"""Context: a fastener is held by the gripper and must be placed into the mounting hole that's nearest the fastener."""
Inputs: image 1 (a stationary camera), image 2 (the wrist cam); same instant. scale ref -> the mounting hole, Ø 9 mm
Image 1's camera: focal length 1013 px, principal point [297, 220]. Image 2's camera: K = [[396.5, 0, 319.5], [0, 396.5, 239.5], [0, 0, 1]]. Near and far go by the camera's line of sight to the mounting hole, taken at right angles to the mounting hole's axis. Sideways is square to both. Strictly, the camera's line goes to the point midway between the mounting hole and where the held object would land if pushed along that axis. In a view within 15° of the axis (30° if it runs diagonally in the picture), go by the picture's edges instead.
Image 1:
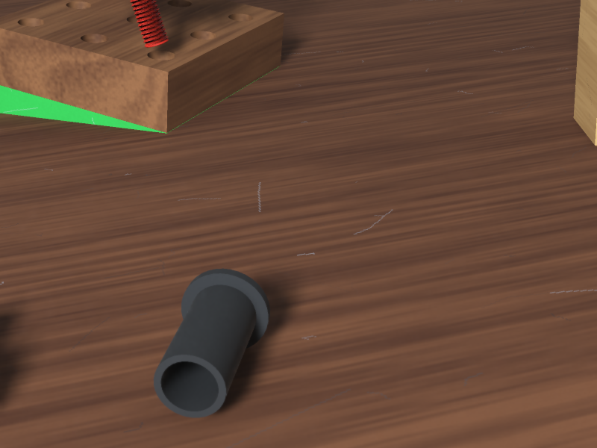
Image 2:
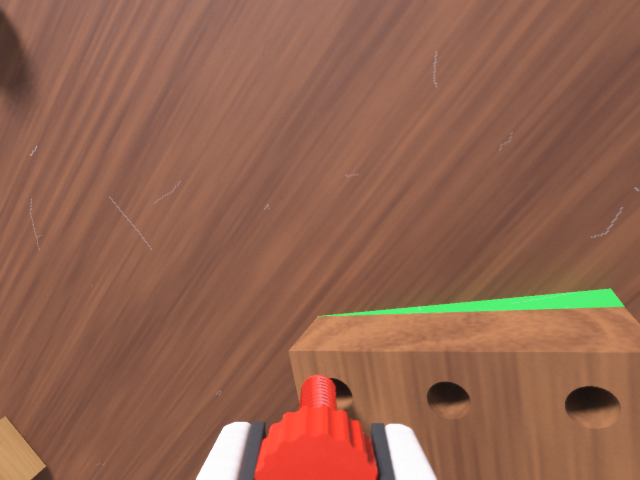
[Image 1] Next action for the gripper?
Swing the fastener's back end 19 deg to the right and 9 deg nearer to the camera, pivoting on its tip. Move the fastener 1.4 mm to the right and 4.5 mm further from the camera. Then slide it straight in.
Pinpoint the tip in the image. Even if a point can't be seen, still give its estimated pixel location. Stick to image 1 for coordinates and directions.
[157, 43]
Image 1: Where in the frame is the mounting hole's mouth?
[161, 55]
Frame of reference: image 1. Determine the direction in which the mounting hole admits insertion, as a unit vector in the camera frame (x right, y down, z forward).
[-0.08, 0.88, 0.47]
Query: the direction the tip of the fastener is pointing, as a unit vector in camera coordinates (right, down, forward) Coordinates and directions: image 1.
[0.27, 0.90, 0.35]
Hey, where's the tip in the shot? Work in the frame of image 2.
[318, 390]
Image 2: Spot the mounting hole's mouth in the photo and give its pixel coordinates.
[334, 394]
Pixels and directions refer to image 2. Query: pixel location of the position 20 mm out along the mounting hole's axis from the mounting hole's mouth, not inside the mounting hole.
[301, 456]
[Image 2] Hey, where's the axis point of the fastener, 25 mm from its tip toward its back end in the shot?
[317, 470]
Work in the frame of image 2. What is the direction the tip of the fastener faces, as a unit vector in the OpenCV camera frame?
[0.00, -0.13, 0.99]
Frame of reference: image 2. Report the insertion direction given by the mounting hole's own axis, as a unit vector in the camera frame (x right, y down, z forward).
[0.35, -0.23, 0.91]
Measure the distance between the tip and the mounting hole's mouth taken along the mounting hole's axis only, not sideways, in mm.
5.3 mm
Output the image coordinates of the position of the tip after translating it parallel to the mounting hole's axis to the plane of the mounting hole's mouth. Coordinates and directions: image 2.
[326, 377]
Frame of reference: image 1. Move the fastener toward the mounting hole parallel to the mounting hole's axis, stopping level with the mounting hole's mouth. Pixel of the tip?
[156, 60]
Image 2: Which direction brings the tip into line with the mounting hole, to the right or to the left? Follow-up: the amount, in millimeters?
Right, 3.6 mm
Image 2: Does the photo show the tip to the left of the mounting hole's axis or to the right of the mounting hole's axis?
Left
